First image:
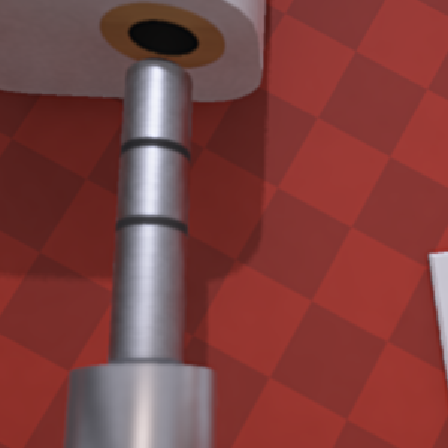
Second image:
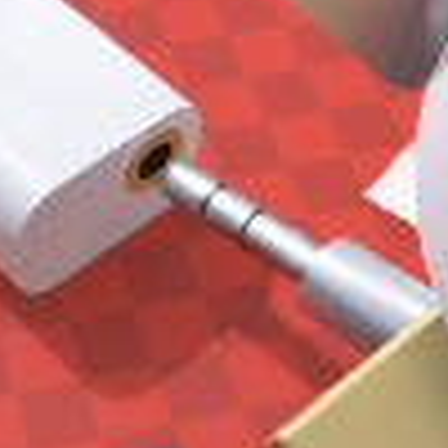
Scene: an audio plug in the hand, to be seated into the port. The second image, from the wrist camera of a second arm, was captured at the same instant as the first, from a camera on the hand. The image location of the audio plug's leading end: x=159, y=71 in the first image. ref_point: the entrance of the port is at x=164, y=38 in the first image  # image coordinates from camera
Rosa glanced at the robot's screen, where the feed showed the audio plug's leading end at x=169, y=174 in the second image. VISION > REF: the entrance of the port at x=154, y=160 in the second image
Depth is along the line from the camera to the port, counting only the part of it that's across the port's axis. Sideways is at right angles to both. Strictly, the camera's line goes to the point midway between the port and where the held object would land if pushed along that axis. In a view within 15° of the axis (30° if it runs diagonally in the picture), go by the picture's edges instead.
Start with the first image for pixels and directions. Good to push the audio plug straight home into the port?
No. Tilt the audio plug's rear end 8° away from the camera, pivoting on its tip. Then guide it straight in.
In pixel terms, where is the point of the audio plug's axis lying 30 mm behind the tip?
x=145, y=374
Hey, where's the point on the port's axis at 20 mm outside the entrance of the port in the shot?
x=150, y=233
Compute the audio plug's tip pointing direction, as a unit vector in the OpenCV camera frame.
[-0.03, -0.96, 0.27]
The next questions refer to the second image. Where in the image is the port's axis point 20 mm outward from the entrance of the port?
x=248, y=240
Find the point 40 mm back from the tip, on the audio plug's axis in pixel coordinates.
x=382, y=313
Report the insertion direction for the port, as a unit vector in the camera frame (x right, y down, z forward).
[-0.65, -0.58, 0.49]
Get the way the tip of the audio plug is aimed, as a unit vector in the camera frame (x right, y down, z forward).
[-0.68, -0.47, 0.56]
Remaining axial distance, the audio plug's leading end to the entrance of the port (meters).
0.004 m
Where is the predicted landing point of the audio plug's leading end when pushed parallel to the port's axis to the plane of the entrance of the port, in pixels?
x=153, y=160
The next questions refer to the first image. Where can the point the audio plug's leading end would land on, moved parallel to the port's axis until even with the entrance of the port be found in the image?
x=162, y=37
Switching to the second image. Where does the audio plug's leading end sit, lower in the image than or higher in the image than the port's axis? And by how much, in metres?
0.000 m
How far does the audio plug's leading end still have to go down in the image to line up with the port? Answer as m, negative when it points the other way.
0.000
